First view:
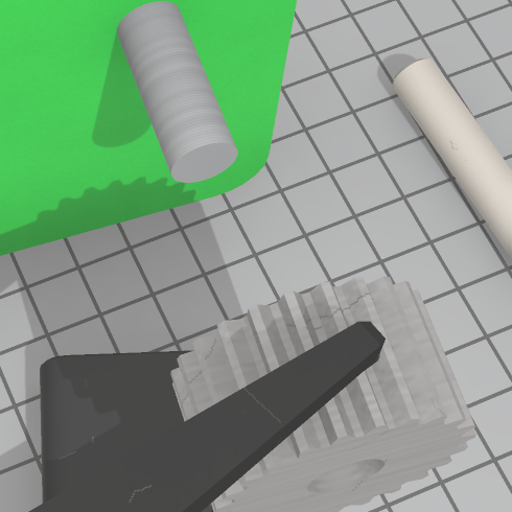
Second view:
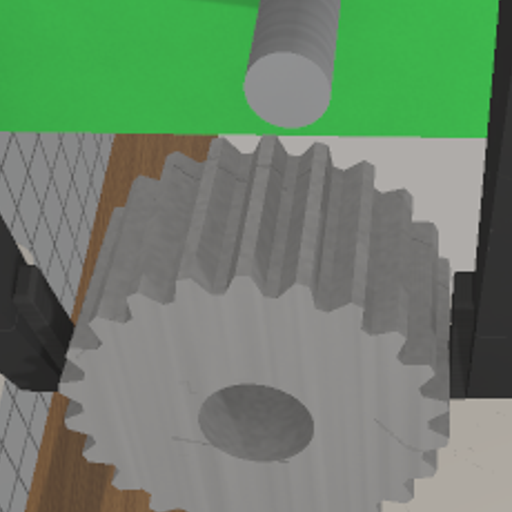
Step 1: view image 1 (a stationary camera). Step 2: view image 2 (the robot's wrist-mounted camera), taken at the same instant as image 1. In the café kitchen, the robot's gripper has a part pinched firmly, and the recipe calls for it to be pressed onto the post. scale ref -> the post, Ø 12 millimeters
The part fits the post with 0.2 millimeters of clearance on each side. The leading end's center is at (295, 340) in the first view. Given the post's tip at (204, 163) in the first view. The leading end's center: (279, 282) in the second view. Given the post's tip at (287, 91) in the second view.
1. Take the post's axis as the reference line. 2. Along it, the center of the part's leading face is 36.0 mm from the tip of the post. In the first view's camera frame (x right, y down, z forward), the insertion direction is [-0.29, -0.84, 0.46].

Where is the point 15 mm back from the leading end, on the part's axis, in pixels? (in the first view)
(328, 428)

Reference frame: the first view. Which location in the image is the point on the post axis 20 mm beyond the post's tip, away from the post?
(244, 264)

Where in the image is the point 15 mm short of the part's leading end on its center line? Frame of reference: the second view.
(264, 371)

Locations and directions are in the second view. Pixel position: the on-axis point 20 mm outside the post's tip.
(273, 181)

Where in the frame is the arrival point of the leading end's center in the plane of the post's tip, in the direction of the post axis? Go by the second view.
(302, 107)

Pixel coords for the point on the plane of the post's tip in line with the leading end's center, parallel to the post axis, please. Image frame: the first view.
(219, 153)

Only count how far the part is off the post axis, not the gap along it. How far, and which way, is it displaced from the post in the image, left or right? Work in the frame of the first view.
3.0 mm right

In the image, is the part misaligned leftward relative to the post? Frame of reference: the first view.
No

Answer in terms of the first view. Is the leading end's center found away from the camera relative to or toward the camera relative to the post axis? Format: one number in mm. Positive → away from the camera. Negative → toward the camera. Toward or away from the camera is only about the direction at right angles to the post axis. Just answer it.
-1.2
